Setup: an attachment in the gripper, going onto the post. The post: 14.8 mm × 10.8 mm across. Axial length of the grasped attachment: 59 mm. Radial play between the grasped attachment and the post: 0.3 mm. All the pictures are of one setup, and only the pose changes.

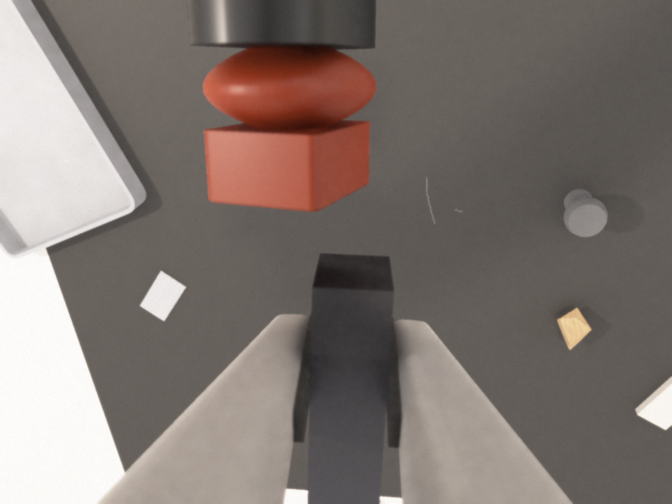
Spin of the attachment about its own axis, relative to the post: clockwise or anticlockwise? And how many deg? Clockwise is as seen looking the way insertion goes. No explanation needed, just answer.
clockwise, 20 deg
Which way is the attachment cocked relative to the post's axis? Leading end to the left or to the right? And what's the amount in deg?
right, 2 deg
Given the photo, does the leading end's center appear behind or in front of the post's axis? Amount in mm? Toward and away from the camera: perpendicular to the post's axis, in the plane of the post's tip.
behind, 4.4 mm
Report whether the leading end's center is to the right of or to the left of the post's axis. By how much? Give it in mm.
left, 8.9 mm

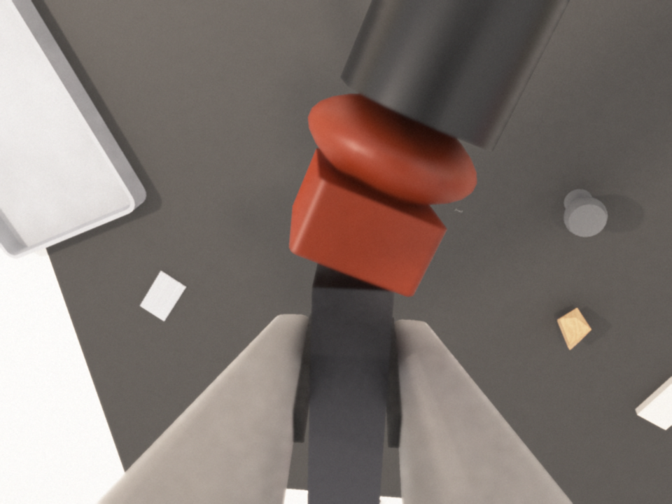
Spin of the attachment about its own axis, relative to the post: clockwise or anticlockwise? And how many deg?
anticlockwise, 6 deg
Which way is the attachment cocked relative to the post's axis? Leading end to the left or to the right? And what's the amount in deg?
left, 21 deg
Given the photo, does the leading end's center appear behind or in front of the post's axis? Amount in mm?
in front, 3.2 mm
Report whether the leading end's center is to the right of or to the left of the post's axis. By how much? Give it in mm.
left, 1.1 mm

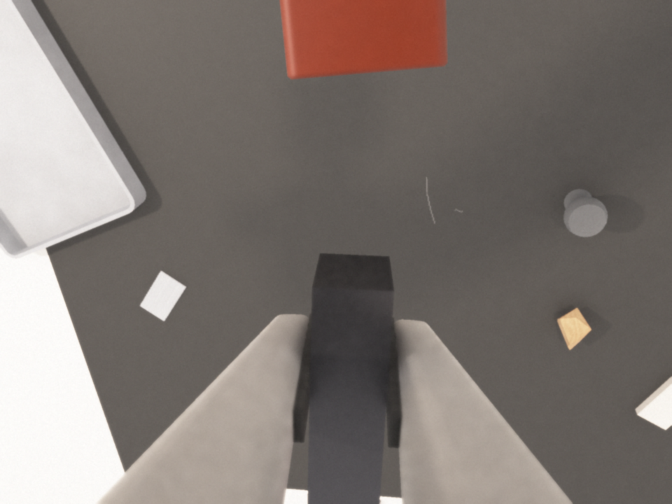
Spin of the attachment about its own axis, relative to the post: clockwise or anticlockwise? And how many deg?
clockwise, 1 deg
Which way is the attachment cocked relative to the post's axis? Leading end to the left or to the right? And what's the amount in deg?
right, 7 deg
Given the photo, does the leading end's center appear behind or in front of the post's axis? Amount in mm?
in front, 6.9 mm
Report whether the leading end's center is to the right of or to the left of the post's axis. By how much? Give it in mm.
right, 0.5 mm

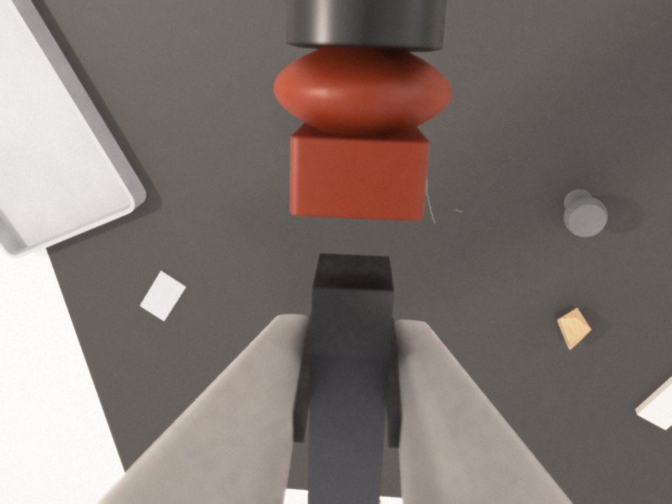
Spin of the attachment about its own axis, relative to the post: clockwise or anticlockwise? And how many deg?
0 deg
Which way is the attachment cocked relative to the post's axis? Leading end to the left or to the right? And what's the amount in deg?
0 deg
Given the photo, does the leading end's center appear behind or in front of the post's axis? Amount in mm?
0.0 mm
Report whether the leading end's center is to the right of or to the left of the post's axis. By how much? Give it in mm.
0.0 mm

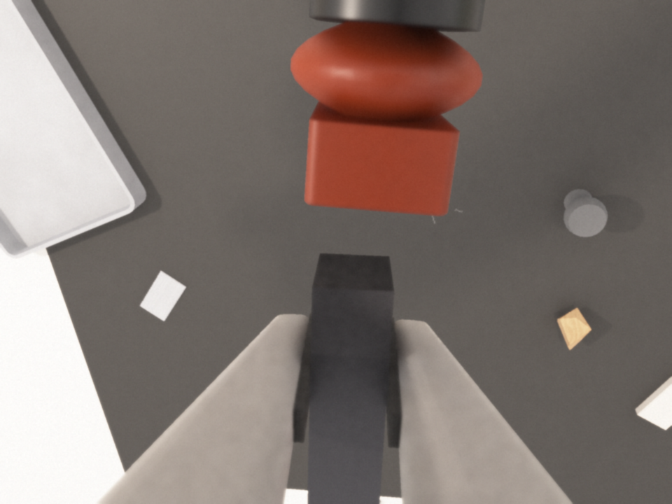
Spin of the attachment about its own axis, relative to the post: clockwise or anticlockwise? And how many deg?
anticlockwise, 1 deg
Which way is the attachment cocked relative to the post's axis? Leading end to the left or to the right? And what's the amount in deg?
left, 3 deg
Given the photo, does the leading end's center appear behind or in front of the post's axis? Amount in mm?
in front, 4.3 mm
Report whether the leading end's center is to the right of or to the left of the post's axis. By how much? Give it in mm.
right, 2.1 mm

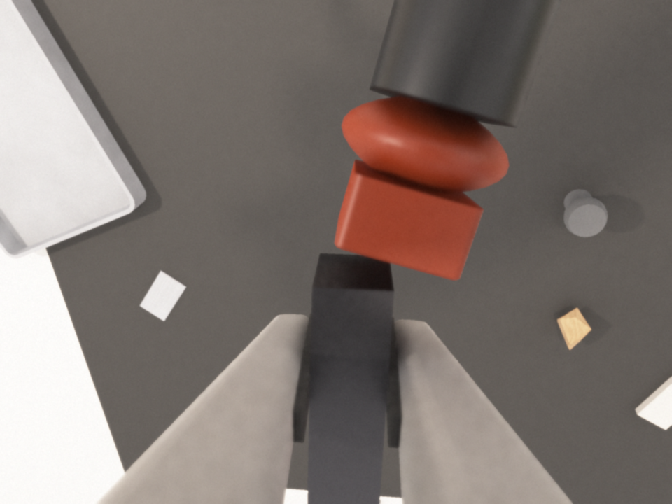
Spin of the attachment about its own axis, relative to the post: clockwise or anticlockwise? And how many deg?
0 deg
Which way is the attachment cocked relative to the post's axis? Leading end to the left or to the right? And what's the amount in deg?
left, 13 deg
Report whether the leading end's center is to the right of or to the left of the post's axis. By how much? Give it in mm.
right, 5.3 mm

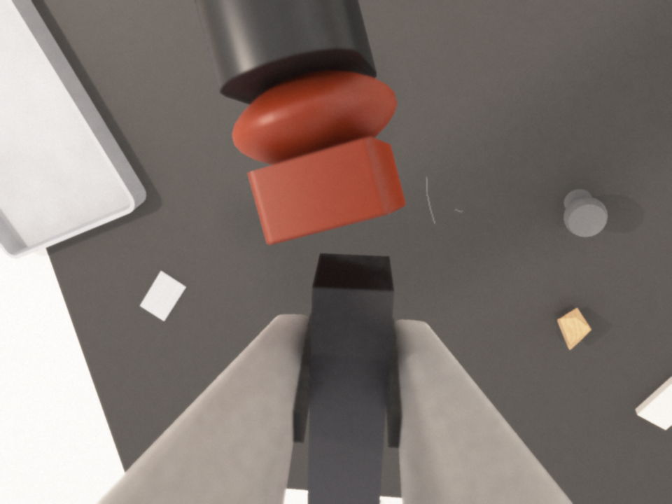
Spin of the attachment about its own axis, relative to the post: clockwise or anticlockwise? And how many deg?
clockwise, 9 deg
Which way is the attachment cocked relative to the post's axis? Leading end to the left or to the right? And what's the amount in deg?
right, 17 deg
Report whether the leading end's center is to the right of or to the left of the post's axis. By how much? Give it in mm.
left, 1.8 mm

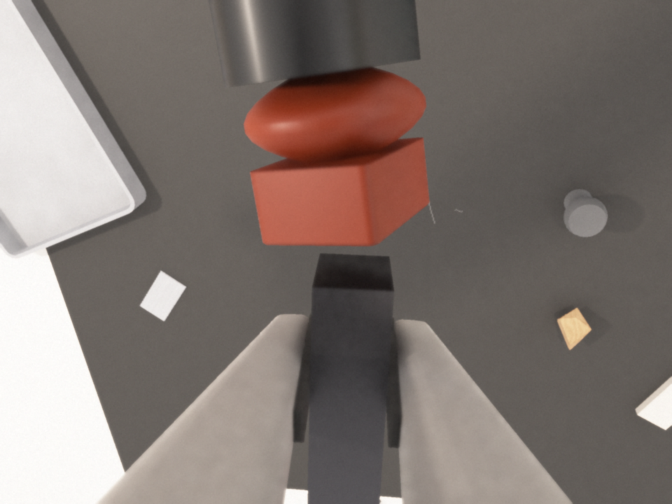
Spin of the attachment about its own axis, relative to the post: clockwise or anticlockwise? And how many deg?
clockwise, 24 deg
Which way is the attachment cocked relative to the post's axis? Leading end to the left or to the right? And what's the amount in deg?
right, 10 deg
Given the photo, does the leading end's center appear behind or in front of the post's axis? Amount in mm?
in front, 1.6 mm
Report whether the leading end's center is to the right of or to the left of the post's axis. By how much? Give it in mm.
left, 0.7 mm
